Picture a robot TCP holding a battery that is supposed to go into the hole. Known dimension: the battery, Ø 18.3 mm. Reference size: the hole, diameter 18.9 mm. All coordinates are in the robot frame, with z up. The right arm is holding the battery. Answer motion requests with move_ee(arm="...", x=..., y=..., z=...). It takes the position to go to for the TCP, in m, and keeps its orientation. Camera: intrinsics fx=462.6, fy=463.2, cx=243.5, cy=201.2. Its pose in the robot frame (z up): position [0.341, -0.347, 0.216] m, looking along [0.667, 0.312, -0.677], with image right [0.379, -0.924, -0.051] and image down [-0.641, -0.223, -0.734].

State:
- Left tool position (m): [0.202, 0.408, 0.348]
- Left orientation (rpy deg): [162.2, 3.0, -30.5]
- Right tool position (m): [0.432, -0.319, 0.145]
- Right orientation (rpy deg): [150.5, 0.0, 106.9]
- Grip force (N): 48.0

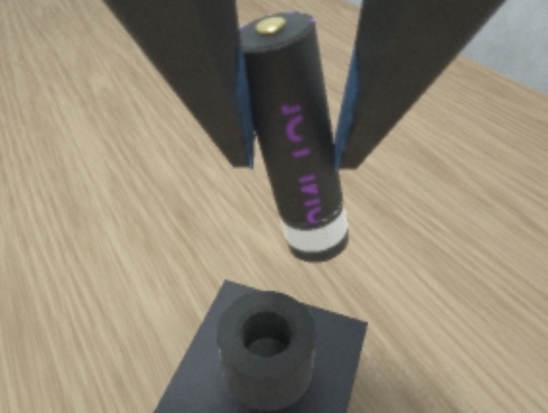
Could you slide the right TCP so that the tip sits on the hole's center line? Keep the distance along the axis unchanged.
move_ee(arm="right", x=0.424, y=-0.304, z=0.145)
